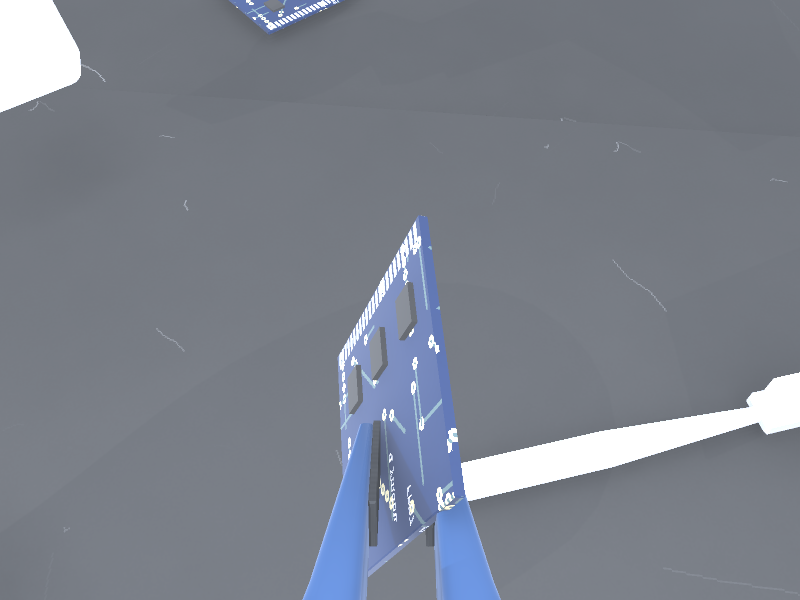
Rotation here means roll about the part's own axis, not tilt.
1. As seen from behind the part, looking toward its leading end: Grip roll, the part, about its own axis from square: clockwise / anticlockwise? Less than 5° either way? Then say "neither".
Clockwise
